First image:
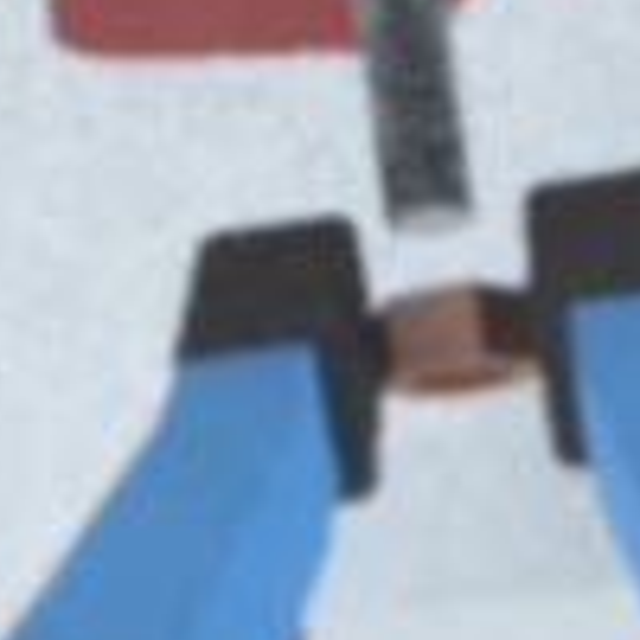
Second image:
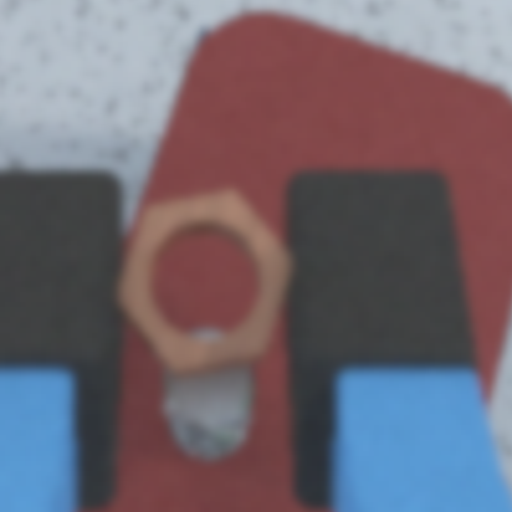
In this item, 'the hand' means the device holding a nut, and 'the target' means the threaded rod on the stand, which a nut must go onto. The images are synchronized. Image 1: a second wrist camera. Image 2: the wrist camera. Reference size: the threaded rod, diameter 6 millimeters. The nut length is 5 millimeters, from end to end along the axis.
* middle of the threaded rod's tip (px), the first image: (430, 224)
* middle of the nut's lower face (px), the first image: (450, 301)
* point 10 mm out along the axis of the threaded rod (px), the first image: (450, 382)
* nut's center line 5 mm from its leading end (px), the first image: (461, 379)
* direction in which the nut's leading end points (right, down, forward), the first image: [-0.13, -0.96, 0.24]
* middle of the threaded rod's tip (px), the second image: (209, 378)
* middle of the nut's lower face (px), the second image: (204, 291)
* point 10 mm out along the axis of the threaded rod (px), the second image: (209, 357)
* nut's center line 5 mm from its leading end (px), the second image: (204, 278)
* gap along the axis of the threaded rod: 3.8 mm
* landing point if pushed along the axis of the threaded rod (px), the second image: (204, 301)
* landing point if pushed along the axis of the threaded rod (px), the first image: (443, 243)
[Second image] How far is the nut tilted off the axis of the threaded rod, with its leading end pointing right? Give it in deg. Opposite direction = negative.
0
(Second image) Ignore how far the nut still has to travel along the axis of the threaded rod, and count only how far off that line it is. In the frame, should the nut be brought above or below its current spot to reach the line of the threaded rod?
Below
